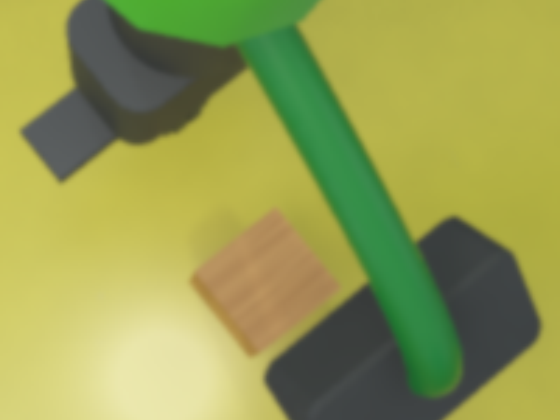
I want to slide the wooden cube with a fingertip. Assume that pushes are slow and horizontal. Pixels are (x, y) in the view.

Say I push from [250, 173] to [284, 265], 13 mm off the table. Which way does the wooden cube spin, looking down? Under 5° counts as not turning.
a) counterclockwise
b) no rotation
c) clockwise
c

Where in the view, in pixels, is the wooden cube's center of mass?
[262, 285]

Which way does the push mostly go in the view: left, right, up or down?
down
